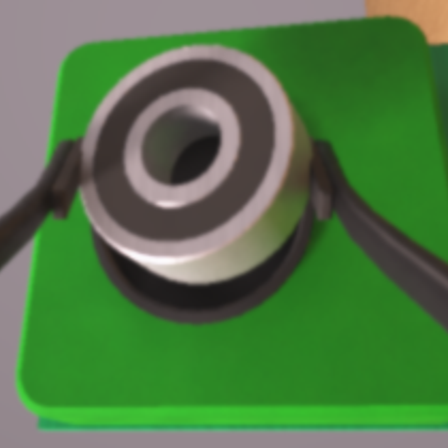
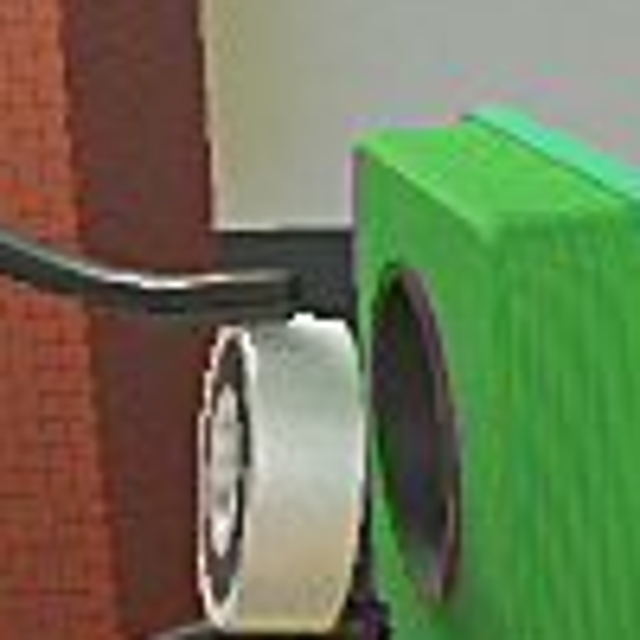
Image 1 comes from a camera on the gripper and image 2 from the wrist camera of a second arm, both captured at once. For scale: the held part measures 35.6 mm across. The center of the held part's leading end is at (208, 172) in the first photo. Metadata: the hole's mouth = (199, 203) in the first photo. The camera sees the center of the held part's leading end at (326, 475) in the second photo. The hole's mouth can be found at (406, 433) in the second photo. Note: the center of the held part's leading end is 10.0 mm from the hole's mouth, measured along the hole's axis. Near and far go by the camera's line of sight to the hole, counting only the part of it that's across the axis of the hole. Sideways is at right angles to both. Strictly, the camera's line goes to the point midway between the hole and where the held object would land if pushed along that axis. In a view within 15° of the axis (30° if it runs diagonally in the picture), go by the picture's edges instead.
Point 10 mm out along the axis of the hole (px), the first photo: (188, 182)
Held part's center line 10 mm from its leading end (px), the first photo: (185, 149)
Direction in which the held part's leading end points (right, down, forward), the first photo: [0.35, 0.52, 0.78]
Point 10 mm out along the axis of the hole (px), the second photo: (321, 443)
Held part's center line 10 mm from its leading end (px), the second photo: (240, 472)
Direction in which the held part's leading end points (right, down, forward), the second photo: [0.93, 0.03, 0.36]
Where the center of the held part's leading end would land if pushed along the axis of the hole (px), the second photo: (411, 465)
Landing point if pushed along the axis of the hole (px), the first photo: (218, 193)

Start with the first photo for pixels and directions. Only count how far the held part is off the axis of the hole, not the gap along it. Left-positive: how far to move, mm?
4 mm

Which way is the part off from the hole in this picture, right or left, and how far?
Right, 4 mm

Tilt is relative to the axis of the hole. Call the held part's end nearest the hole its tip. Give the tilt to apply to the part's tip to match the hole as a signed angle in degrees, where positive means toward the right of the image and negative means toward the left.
-9°

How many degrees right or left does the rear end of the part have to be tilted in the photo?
9° right.

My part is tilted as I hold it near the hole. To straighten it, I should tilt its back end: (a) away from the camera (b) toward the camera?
b

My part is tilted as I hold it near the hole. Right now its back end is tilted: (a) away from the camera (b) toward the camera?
a

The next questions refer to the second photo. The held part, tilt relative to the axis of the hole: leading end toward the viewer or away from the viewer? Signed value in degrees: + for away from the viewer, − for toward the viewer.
+4

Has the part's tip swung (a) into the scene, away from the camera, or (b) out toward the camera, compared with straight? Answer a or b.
a
